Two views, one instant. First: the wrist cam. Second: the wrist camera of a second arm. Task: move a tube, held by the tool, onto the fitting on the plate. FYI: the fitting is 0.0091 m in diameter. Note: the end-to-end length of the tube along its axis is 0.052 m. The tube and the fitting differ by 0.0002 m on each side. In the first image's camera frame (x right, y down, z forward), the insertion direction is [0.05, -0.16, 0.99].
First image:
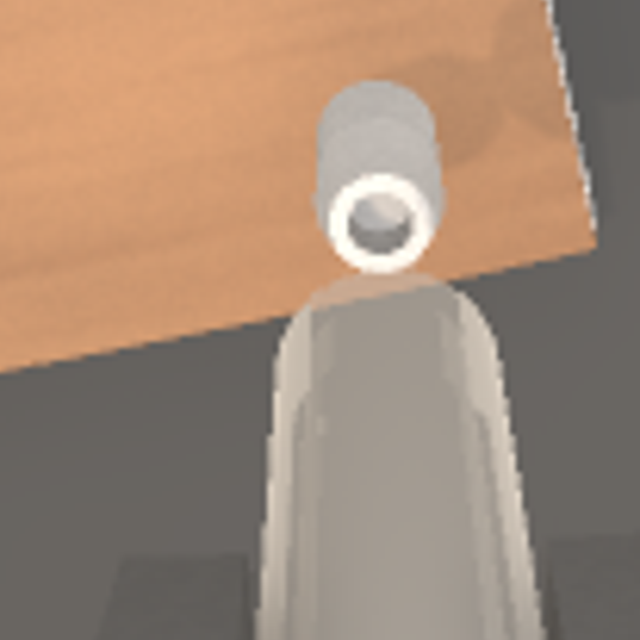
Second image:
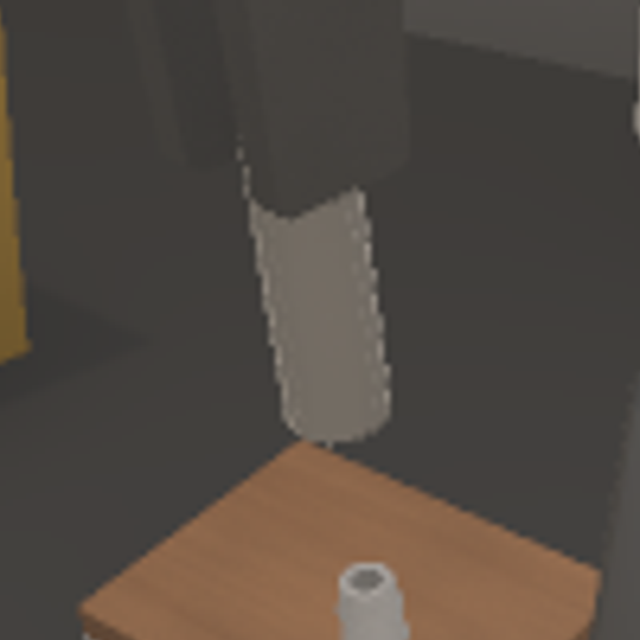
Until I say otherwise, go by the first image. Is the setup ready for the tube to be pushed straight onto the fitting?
Yes. It's lined up and straight, so guide it straight on.
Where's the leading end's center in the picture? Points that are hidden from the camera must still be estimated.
[387, 370]
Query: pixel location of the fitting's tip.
[380, 223]
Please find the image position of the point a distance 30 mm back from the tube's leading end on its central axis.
[398, 613]
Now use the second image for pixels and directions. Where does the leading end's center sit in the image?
[339, 413]
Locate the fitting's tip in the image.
[366, 579]
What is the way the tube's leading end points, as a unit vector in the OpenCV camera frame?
[0.03, 0.74, 0.68]
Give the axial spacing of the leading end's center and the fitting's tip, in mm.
26.6 mm
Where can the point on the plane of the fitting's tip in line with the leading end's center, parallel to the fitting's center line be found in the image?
[366, 579]
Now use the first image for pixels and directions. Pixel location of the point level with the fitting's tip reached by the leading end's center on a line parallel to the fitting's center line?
[380, 223]
